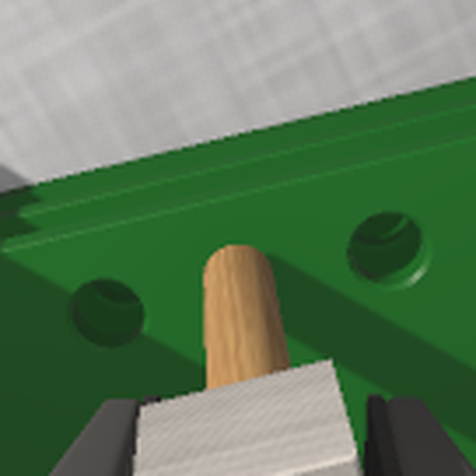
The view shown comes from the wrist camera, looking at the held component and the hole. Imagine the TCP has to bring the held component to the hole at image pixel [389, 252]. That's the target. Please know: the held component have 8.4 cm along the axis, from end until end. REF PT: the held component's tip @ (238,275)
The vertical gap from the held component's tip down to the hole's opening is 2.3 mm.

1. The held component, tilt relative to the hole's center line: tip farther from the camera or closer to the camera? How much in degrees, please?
closer, 0.7°
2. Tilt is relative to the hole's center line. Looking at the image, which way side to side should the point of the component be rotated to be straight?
Right
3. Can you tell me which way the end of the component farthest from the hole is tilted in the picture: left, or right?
Right
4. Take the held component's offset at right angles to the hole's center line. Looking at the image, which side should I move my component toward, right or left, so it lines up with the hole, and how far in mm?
Right, 27.8 mm
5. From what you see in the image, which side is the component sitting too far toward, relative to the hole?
The left
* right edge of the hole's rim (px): (427,247)
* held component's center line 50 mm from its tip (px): (253,412)
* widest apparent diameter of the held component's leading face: 61 px
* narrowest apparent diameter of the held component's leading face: 57 px
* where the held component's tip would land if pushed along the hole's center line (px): (238,270)
